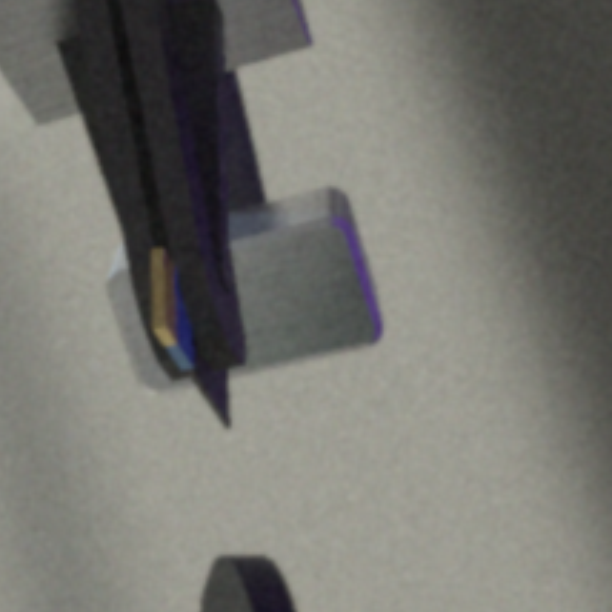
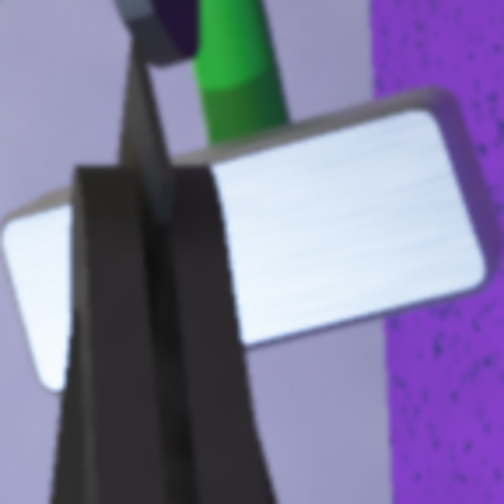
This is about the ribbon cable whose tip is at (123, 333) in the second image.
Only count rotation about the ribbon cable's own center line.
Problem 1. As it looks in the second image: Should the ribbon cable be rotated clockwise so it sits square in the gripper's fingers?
yes

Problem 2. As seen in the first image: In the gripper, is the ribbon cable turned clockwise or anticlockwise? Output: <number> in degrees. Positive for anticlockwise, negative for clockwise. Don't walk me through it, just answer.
-7
